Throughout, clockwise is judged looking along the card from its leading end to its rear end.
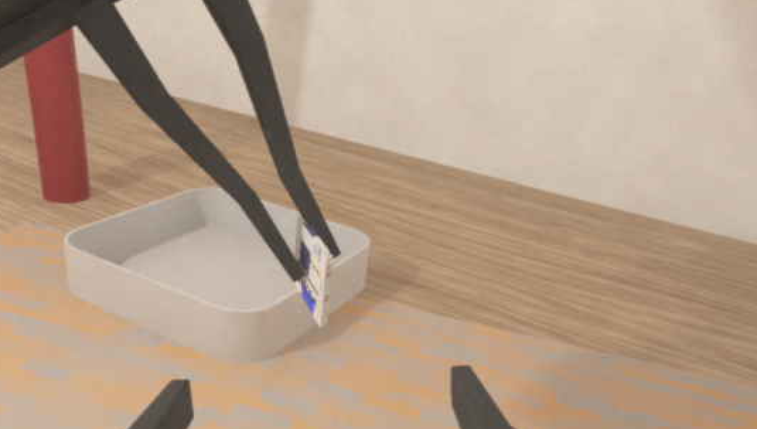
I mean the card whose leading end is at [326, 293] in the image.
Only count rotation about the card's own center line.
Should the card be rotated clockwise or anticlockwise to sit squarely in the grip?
Anticlockwise
